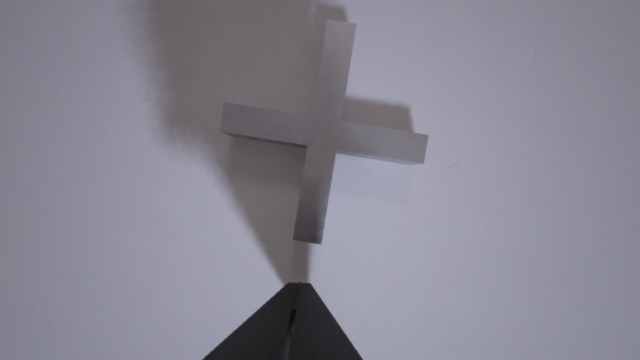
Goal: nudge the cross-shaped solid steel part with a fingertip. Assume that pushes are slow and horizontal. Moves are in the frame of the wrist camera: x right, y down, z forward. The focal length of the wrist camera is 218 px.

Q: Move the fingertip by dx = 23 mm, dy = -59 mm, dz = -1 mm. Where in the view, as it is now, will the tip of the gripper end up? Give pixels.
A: (338, 190)

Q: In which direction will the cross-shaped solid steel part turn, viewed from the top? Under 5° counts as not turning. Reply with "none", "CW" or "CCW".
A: CCW

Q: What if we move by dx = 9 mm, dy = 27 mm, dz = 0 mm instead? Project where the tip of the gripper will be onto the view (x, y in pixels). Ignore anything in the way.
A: (315, 340)
